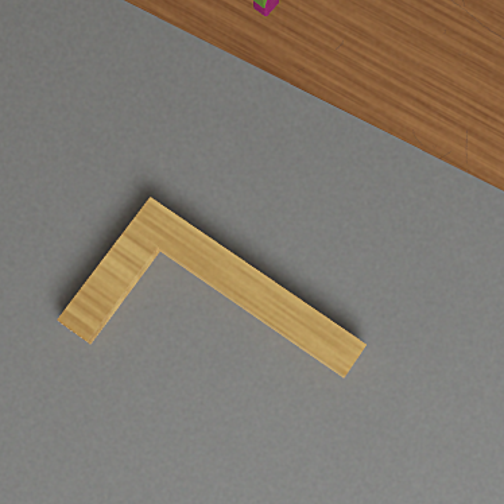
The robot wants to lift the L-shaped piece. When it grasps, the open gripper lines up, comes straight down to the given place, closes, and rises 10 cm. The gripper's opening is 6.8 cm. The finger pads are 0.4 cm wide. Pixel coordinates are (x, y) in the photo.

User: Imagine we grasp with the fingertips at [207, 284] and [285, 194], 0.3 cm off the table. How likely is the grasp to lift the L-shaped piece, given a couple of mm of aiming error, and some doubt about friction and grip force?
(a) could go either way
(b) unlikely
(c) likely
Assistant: a
